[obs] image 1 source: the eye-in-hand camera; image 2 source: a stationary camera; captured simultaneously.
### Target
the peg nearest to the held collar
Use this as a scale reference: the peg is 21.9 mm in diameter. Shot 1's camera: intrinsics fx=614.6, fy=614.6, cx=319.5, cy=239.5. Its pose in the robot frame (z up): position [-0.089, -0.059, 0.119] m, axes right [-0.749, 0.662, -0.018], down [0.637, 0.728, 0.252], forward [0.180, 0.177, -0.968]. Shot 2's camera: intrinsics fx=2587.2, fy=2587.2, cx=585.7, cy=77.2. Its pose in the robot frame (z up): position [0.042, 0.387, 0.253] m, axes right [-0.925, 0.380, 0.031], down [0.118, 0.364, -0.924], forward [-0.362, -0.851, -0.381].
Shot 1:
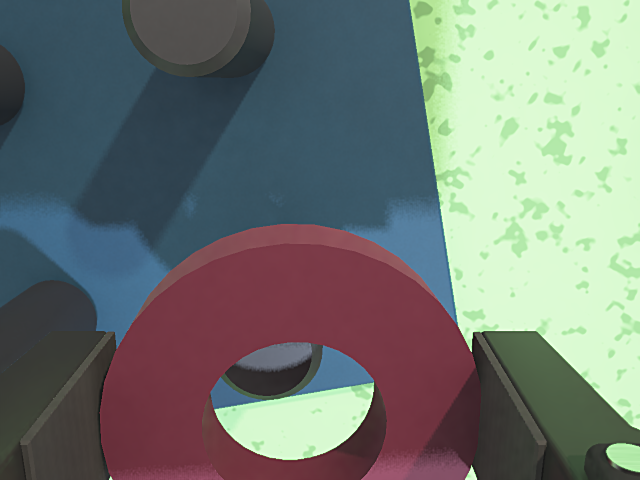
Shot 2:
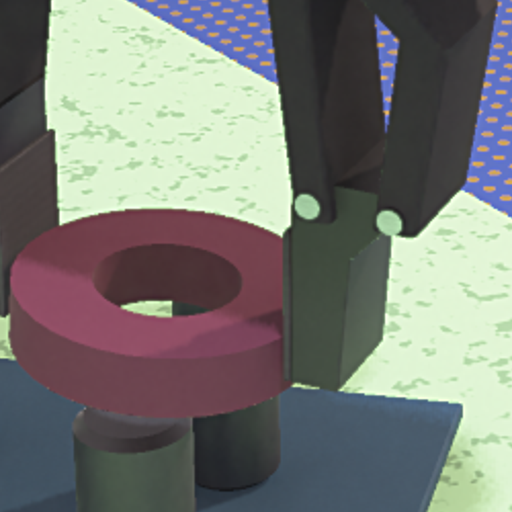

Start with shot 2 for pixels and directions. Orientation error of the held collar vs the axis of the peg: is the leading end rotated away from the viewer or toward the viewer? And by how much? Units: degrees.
2.4 degrees away
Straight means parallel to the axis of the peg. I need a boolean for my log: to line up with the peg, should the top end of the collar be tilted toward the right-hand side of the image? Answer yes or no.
no
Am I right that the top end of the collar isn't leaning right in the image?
No
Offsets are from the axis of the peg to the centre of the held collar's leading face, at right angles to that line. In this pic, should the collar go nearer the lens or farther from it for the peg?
Farther
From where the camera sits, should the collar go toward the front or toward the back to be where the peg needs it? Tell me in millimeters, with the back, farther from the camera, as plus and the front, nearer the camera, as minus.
+1.6 mm
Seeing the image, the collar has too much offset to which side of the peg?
The right
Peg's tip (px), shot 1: [265, 353]
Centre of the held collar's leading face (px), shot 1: [292, 387]
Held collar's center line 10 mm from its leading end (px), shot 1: [294, 420]
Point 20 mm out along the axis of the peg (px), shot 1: [252, 407]
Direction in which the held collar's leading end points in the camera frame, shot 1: [-0.07, -0.25, 0.97]
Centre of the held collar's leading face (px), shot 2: [164, 337]
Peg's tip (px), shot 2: [132, 413]
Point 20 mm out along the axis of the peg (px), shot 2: [128, 317]
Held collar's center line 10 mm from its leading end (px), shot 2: [167, 289]
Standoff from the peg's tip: 16.4 mm
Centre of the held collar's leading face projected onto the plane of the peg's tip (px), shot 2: [167, 415]
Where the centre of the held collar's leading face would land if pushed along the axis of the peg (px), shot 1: [298, 346]
